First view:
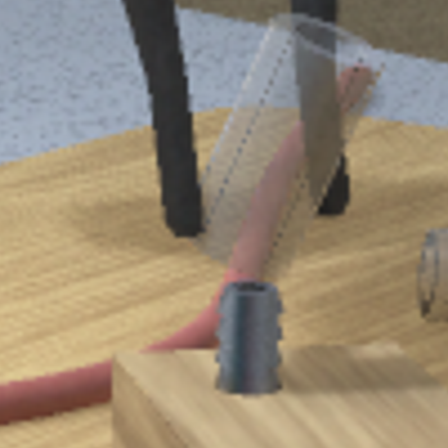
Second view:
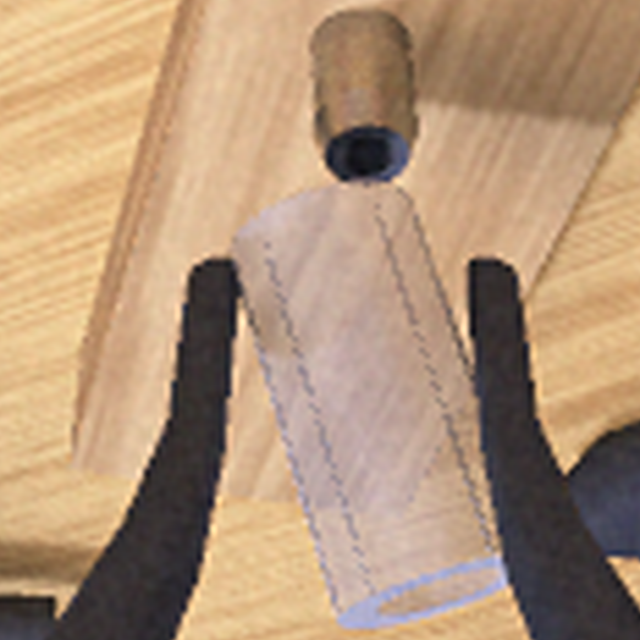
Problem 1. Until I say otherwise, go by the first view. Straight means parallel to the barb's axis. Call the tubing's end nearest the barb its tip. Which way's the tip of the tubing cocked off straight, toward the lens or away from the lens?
Away

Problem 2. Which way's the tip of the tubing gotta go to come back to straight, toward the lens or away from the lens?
Toward

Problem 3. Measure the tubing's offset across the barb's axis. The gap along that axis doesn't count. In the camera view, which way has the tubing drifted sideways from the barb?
To the left

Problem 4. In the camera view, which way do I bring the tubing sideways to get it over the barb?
To the right

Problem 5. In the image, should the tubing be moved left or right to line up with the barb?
Right

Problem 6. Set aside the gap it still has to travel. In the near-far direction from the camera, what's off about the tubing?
It's too near the camera.

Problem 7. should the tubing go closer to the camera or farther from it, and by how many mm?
farther from the camera, 3 mm

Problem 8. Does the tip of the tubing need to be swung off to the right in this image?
Yes.

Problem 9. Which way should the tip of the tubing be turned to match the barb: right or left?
Right
